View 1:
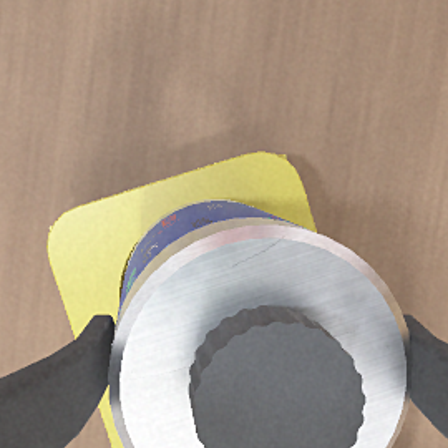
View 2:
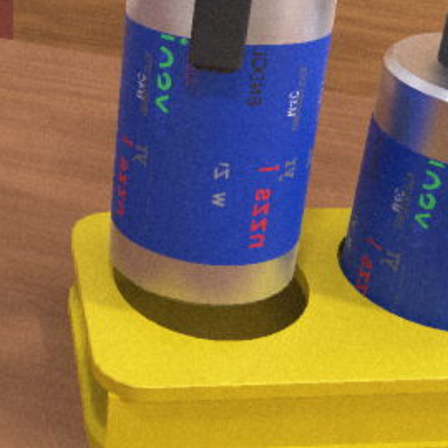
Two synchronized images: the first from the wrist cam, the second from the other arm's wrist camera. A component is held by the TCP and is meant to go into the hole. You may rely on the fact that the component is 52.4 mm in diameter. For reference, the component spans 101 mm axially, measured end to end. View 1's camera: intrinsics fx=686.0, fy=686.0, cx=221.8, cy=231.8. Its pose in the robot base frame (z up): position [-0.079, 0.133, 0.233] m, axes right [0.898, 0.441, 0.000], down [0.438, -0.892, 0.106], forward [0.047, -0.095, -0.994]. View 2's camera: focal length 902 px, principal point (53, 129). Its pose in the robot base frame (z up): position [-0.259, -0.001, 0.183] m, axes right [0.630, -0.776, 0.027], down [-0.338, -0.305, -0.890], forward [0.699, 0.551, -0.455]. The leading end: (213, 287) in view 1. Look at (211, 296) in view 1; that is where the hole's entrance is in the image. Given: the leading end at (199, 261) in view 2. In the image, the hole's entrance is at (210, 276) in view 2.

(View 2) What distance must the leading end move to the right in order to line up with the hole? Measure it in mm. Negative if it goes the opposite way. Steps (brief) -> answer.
Leading end at (199, 261), hole at (210, 276)
Gap along the axis ≈ 4.2 mm
Pushed straight in, it lands at (197, 273)
Its miss has a component of 12.7 px to the left
Scale that way ≈ 3.54 px/mm
Offset = 12.7 / 3.54 = 3.6 mm
Answer: 3.6

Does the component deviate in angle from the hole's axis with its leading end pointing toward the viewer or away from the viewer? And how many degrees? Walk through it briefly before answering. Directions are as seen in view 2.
If it were straight, the component would be seen about 55° from end-on
It's seen about 62° from end-on
Its back end leans 62 - 55 = 7° away from the viewer, so its leading end points toward the viewer
Answer: toward, 7 deg
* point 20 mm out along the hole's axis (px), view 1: (210, 310)
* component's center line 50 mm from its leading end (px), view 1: (235, 326)
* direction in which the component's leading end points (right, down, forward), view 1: [-0.11, -0.10, 0.99]
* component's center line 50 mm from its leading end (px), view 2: (218, 96)
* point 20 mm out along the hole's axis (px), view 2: (217, 218)
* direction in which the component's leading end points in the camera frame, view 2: [-0.04, 0.93, 0.35]
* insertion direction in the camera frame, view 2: [-0.03, 0.89, 0.46]
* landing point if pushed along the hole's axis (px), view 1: (214, 284)

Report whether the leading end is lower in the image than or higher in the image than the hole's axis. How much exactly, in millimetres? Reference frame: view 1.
higher, 3.6 mm
